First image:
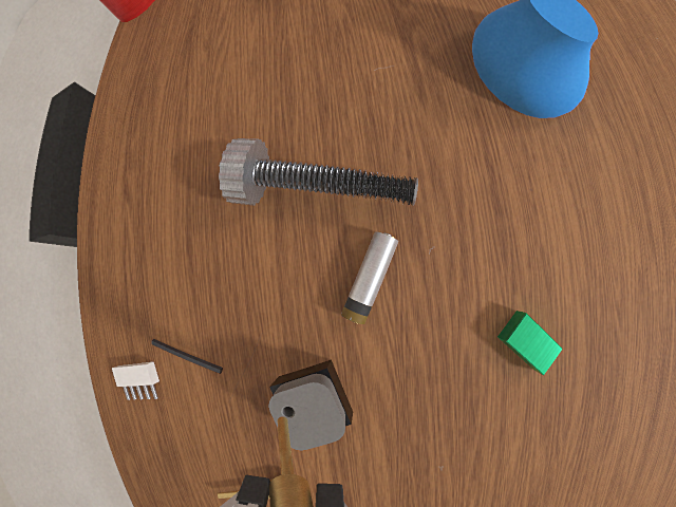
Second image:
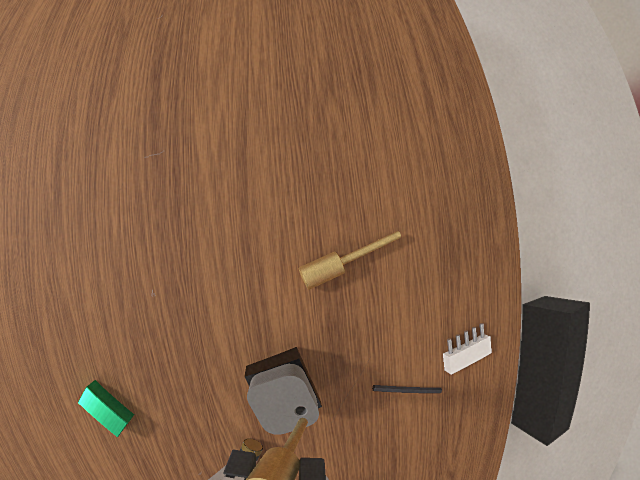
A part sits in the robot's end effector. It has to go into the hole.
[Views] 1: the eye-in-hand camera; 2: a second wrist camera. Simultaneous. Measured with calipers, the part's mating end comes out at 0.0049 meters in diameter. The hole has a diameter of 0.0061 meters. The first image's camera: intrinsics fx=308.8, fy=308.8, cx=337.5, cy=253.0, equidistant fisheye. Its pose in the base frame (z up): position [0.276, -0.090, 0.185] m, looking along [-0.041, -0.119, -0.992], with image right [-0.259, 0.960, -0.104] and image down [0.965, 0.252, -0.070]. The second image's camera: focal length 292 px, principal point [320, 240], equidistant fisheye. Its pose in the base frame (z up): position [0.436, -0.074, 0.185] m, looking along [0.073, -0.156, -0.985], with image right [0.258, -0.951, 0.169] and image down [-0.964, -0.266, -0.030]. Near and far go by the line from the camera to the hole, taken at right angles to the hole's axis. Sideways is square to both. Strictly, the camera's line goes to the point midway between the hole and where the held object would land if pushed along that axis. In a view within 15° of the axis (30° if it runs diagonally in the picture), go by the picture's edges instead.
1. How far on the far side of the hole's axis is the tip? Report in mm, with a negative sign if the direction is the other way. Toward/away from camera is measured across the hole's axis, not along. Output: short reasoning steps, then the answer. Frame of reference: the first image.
The first image: tip at [282, 420], hole at [288, 412]
The second image: tip at [303, 421], hole at [300, 411]
Let g be the gap along the axis, d the offset away from the first image's camera, and s the offset to the right in the first image
s ≈ -0.7 mm
In the first image it looks 5.0 mm out along the axis: 0.44 g + 0.9 d = 5.0
In the second image it looks 5.9 mm out along the axis: 0.55 g - 0.75 d - 0.37 s = 5.9
Solving: g = 10.7 mm, d = 0.3 mm
Answer: +0.3
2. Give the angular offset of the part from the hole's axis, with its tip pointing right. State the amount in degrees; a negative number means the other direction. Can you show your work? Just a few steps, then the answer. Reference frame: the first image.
Tip at [282, 420]
50 mm back along its center line: [290, 500]
If it were straight, that would be at [253, 478]
The difference has a component of 43.5 px right
At about 2.97 px/mm, that's 43.5 / 2.97 = 14.6 mm
Its tail end leans asin(14.6 / 50) = 17° that way, so its tip points left
Answer: -17
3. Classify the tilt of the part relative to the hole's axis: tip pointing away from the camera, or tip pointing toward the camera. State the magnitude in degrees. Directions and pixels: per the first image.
toward, 5°
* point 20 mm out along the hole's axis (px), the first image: [280, 429]
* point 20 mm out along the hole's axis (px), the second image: [302, 432]
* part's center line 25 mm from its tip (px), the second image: [292, 442]
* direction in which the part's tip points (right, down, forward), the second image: [0.14, 0.20, 0.97]
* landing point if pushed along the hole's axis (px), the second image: [302, 411]
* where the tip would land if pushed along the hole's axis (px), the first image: [286, 412]
